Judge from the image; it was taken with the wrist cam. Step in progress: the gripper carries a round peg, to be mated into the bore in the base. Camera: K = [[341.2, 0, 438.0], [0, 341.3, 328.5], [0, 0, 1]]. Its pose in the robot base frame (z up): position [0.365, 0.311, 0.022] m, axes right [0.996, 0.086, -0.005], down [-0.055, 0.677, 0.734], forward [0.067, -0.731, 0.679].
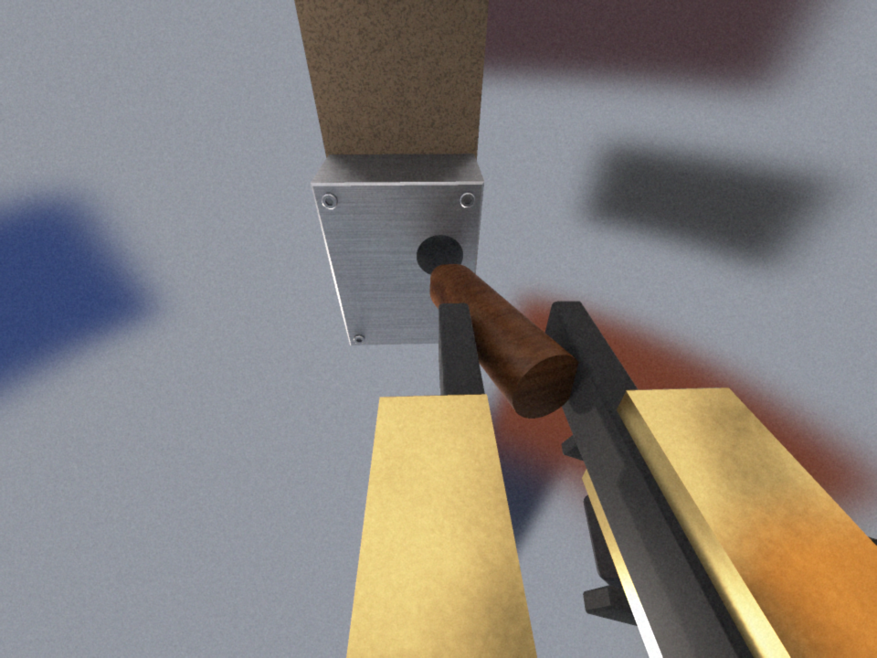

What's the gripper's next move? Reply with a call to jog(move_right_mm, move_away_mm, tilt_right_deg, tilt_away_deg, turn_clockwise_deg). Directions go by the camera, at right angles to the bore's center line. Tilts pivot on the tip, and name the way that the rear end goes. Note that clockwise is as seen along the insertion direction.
jog(-0.6, -3.6, -18, 10, 0)

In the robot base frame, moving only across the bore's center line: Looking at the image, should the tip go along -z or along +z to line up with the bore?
-z

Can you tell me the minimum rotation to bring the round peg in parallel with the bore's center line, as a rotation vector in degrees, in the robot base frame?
[11, 1, 17]

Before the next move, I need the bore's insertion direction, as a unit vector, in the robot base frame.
[0.05, -1.00, 0.00]

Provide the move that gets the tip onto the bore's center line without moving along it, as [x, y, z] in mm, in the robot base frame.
[-0.8, 0.0, -3.6]

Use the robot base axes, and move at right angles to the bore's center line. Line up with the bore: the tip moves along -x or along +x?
-x
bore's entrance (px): [439, 256]
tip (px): [442, 277]
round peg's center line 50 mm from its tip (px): [509, 347]
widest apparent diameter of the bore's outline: 47 px
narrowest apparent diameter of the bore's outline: 41 px
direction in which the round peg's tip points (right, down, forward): [-0.33, -0.49, 0.81]
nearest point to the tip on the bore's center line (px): [440, 269]
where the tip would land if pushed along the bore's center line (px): [441, 264]
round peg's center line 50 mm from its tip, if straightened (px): [451, 383]
